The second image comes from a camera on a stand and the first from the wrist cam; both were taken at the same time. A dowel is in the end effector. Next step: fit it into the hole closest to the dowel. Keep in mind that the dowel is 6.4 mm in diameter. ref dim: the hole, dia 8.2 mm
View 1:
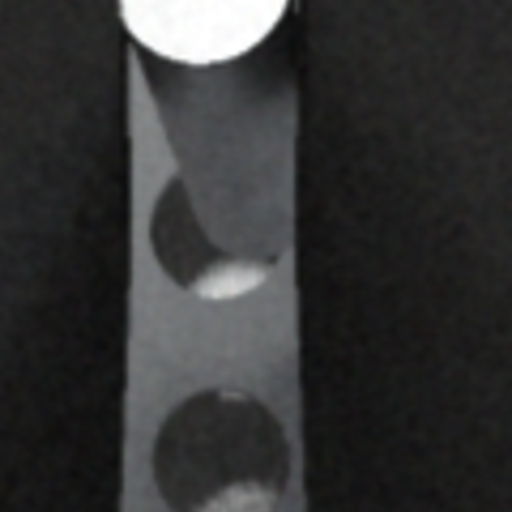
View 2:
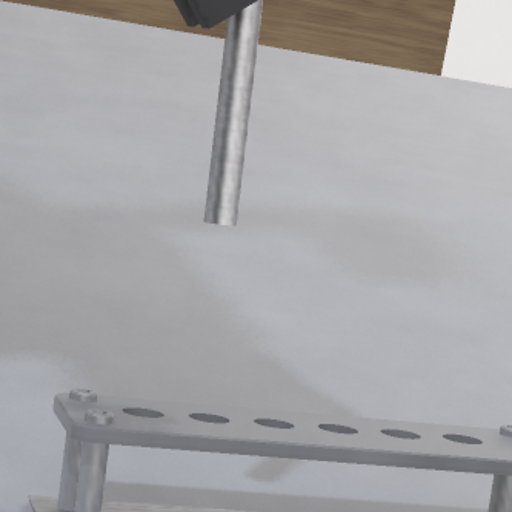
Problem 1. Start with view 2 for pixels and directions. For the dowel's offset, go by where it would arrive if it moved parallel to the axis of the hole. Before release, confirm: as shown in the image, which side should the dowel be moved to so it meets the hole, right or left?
Right

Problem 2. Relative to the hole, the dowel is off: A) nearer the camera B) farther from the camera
A

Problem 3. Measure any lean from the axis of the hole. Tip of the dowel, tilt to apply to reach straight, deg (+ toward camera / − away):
-2°

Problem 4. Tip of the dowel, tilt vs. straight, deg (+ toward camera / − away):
2°

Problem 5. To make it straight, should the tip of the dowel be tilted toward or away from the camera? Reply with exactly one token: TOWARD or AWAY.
AWAY
